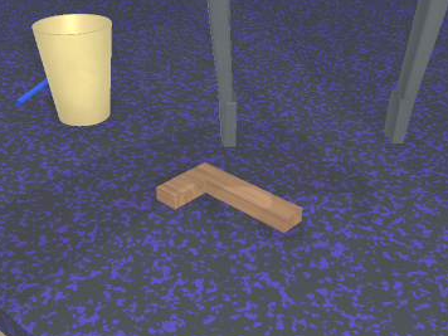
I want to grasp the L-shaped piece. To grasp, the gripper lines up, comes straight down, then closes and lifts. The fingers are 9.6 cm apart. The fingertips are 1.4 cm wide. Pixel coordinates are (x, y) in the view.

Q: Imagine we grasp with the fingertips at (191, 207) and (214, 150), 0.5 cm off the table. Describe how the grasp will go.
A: It's held firmly, and lifts cleanly.
